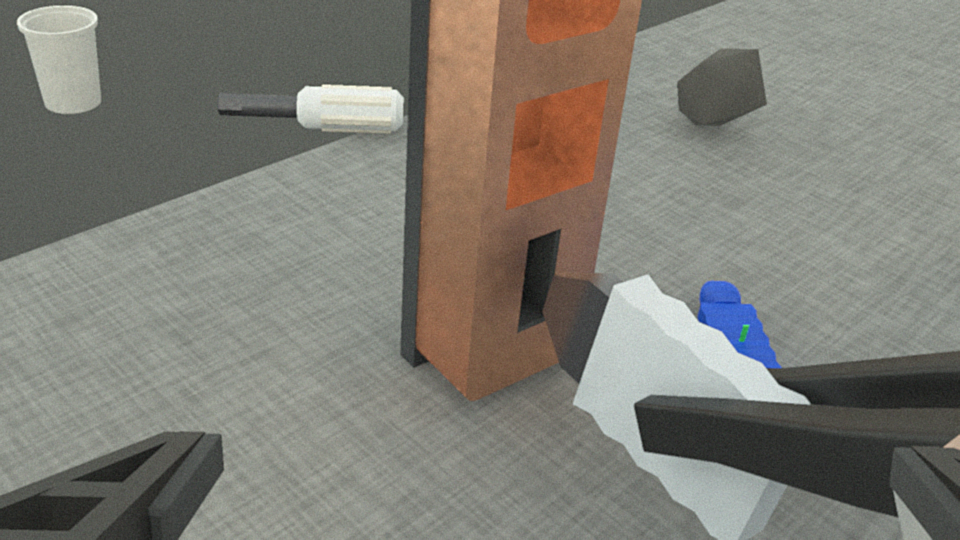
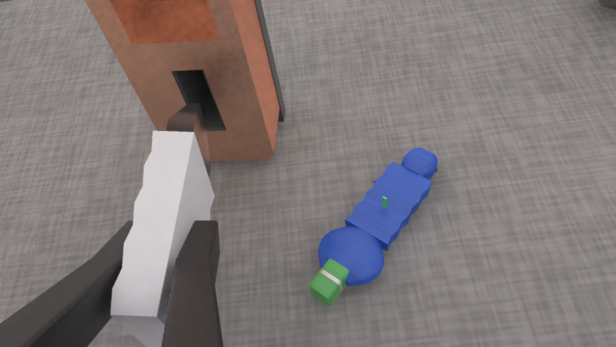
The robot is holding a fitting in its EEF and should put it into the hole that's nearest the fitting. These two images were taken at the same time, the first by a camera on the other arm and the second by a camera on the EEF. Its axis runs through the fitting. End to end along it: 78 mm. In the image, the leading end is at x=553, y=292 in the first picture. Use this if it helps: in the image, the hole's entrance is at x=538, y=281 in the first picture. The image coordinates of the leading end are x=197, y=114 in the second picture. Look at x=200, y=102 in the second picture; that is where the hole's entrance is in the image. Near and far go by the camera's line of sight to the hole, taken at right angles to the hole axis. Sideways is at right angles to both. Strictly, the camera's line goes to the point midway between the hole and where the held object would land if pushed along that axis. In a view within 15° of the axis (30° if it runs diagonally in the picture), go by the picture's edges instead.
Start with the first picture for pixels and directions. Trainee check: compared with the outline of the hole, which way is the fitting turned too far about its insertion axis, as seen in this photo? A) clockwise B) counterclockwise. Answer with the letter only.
A
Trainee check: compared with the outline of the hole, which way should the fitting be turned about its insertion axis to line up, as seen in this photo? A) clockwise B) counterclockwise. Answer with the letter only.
B
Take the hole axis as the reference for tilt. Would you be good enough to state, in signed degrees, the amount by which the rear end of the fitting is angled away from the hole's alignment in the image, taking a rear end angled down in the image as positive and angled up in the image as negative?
+2°
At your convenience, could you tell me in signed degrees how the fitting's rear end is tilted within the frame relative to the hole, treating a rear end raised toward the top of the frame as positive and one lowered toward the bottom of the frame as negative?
-2°
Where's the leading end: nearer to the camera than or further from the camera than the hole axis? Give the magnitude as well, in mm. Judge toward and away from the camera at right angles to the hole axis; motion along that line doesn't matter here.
0 mm
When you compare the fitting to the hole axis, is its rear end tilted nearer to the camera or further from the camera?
Further
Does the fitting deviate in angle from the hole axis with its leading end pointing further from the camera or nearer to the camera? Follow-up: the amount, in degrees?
3° nearer
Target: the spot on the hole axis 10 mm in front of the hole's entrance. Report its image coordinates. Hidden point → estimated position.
x=562, y=300
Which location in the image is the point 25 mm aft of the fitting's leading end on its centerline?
x=616, y=346
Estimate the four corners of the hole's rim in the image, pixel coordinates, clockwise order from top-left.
x=530, y=242, x=558, y=231, x=546, y=318, x=519, y=329
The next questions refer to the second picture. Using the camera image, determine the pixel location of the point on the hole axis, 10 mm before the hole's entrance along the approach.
x=195, y=123
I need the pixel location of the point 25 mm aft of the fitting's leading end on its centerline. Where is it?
x=185, y=173
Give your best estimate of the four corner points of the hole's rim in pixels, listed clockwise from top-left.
x=174, y=72, x=201, y=71, x=223, y=129, x=199, y=129
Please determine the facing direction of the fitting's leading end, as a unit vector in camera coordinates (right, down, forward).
[0.04, -0.84, 0.53]
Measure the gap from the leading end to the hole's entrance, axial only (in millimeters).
6
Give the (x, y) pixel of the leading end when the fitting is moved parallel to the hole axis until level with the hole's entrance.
x=200, y=102
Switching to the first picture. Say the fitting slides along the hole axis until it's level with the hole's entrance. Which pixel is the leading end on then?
x=539, y=281
